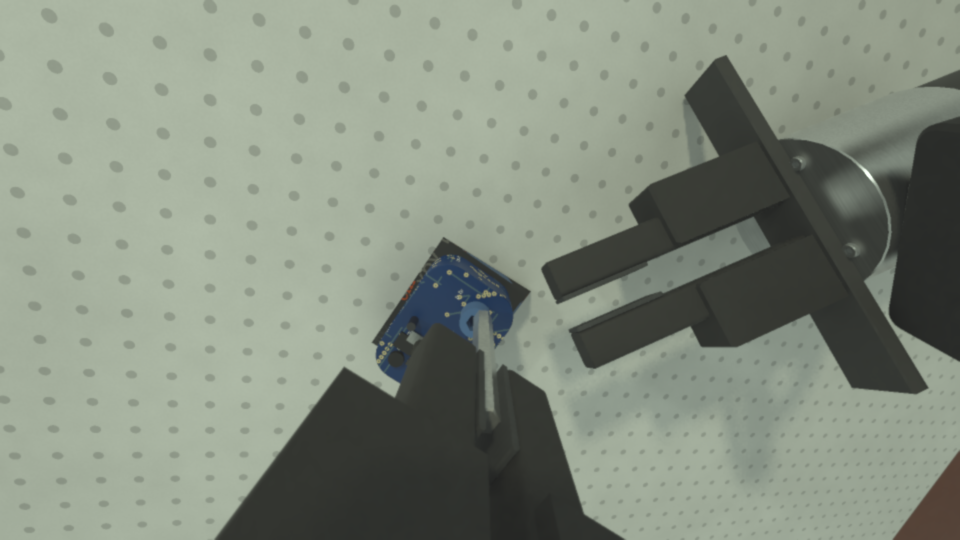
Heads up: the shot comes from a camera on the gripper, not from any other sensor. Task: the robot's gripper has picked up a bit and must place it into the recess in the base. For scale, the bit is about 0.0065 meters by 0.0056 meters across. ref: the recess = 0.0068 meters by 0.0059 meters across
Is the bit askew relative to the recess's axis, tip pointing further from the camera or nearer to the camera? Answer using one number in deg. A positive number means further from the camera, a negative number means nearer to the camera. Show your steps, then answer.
If it were straight, the bit would be seen about 19° from end-on
It's seen about 19° from end-on
Its back end leans 19 - 19 = 0°
Answer: 0
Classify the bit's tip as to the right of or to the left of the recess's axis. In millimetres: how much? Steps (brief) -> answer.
Tip at [482, 317], recess at [475, 323]
Gap along the axis ≈ 3.4 mm
Pushed straight in, it lands at [482, 314]
Its miss has a component of 7.4 px to the right
Scale that way ≈ 2.73 px/mm
Offset = 7.4 / 2.73 = 2.7 mm
Answer: right, 2.7 mm
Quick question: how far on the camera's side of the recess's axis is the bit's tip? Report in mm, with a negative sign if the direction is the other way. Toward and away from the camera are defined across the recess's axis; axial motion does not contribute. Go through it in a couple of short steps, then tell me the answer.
Tip at [482, 317], recess at [475, 323]
Gap along the axis ≈ 3.4 mm
Pushed straight in, it lands at [482, 314]
Its miss has a component of 9.0 px nearer to the camera
Scale that way ≈ 2.6 px/mm
Offset = 9.0 / 2.6 = 3.5 mm
Answer: 3.5
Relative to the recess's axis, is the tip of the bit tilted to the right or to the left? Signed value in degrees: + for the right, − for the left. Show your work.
Tip at [482, 317]
20 mm back along its center line: [483, 339]
If it were straight, that would be at [483, 339]
The difference has a component of 0.0 px to the left
At about 3.26 px/mm, that's 0.0 / 3.26 = 0.0 mm
Its back end leans asin(0.0 / 20) = 0° that way
Answer: 0
